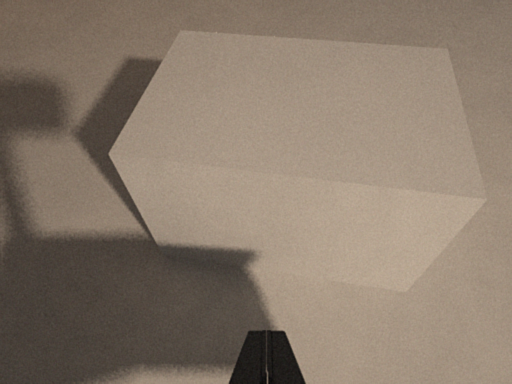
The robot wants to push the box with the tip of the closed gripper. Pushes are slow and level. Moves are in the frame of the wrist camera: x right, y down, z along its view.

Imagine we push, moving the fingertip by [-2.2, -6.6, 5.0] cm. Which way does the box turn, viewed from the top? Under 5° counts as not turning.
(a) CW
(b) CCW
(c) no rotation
a
